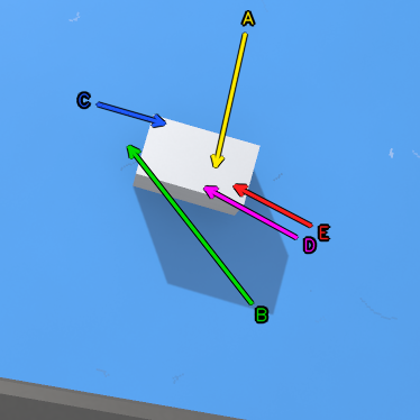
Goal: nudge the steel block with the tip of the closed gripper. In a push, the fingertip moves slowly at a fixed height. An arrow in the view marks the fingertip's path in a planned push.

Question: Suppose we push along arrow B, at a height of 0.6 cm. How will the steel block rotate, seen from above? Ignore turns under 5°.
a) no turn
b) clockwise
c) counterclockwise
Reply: b
